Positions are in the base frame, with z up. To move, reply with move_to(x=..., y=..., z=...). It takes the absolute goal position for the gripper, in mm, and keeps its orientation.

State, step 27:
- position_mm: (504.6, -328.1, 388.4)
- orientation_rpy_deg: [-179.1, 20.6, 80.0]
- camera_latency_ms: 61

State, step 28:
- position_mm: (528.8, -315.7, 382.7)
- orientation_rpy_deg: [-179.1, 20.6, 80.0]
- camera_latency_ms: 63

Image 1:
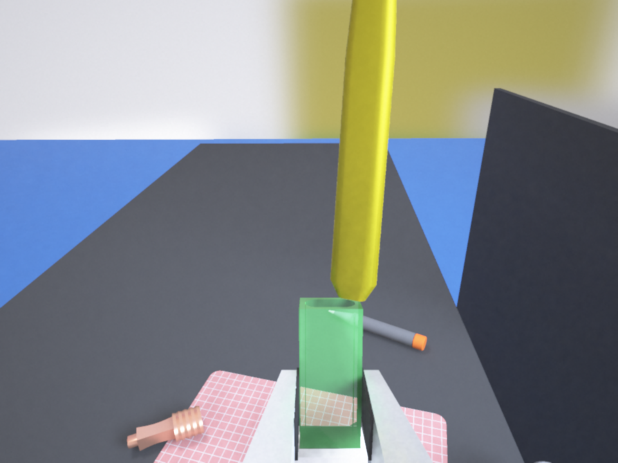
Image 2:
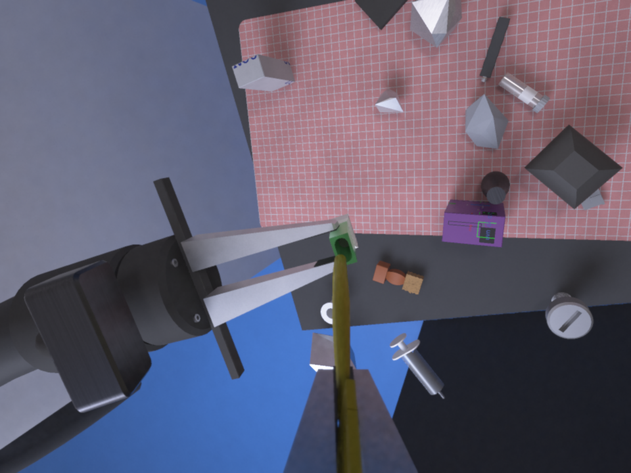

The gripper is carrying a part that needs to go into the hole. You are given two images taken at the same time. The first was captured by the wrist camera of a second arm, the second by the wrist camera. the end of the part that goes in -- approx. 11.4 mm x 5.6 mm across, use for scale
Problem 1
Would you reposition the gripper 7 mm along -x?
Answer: move_to(x=521.8, y=-315.7, z=382.7)

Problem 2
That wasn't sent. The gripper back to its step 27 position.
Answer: move_to(x=504.6, y=-328.1, z=388.4)
